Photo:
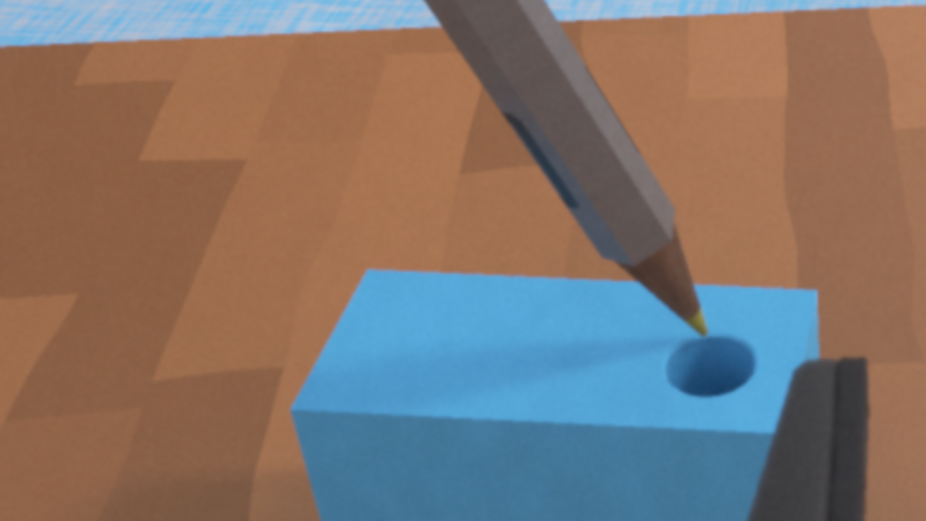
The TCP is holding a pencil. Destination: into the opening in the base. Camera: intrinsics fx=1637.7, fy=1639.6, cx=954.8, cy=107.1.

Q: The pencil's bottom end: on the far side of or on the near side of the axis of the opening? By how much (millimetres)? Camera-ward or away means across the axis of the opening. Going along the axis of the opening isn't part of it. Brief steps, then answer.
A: Lower end at (704, 333), opening at (710, 364)
Gap along the axis ≈ 0.8 mm
Pushed straight in, it lands at (704, 337)
Its miss has a component of 26.8 px to the far side
Scale that way ≈ 5.0 px/mm
Offset = 26.8 / 5.0 = 5.4 mm
=> 5.4 mm to the far side

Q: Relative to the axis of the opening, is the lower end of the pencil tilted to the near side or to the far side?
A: far side

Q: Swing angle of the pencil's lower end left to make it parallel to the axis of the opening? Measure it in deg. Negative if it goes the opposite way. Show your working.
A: Lower end at (704, 333)
50 mm back along its center line: (533, 72)
If it were straight, that would be at (677, 9)
The difference has a component of 147.5 px left
At about 8.81 px/mm, that's 147.5 / 8.81 = 16.7 mm
Its tail end leans asin(16.7 / 50) = 20° that way, so its lower end points right
=> 20
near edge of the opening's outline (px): (712, 394)
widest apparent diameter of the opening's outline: 90 px
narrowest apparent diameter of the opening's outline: 60 px
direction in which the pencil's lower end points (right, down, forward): [0.29, 0.69, 0.67]
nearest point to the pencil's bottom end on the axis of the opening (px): (710, 359)
